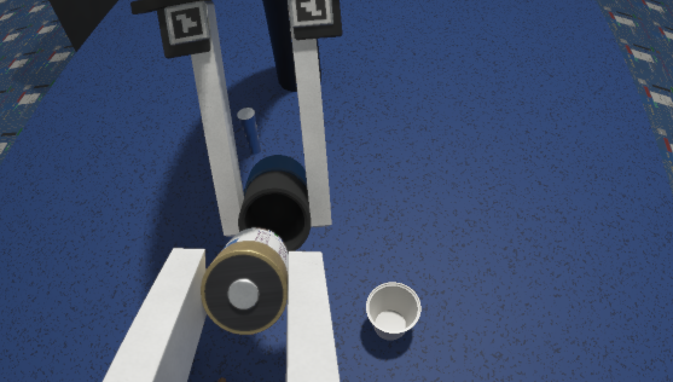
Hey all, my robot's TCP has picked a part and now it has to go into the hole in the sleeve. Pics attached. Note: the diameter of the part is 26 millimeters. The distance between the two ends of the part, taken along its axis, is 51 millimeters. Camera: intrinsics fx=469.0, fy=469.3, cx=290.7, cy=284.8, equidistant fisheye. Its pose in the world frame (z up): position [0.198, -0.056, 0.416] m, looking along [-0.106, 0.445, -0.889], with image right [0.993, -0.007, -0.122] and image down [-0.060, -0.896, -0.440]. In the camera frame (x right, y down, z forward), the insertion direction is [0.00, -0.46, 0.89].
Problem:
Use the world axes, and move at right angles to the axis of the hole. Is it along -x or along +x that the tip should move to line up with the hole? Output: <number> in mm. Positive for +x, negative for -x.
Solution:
6.7
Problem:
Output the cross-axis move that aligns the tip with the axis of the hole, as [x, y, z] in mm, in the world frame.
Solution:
[6.7, 2.6, 2.9]
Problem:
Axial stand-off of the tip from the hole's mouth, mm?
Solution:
30.3 mm
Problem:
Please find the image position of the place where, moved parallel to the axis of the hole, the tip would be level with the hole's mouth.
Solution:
(260, 232)
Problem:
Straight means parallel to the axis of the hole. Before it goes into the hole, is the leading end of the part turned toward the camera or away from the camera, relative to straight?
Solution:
away
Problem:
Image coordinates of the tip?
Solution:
(256, 260)
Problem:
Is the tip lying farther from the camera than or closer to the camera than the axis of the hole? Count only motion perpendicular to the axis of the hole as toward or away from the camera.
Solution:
farther
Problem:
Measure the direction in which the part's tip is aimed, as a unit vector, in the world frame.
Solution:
[-0.08, 0.65, -0.75]
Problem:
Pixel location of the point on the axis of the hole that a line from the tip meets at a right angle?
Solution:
(272, 249)
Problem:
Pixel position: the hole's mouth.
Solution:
(274, 223)
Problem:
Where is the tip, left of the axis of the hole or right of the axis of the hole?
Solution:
left
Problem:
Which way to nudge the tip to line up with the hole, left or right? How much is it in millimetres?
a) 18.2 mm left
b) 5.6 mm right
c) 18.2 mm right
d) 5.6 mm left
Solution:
b
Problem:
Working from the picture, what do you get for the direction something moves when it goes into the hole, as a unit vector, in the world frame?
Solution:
[-0.07, 0.81, -0.59]
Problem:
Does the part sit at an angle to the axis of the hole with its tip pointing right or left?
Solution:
right
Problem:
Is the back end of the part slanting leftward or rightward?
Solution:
It slants leftward.
